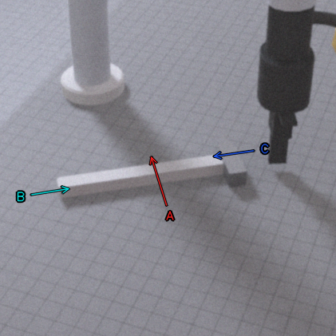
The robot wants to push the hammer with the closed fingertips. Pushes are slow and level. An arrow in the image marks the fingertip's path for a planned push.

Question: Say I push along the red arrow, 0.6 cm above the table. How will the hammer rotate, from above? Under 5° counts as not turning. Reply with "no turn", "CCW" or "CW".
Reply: CW

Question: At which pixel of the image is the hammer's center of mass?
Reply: (218, 164)

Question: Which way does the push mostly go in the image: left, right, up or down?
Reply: up

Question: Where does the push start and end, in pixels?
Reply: From (166, 205) to (151, 157)
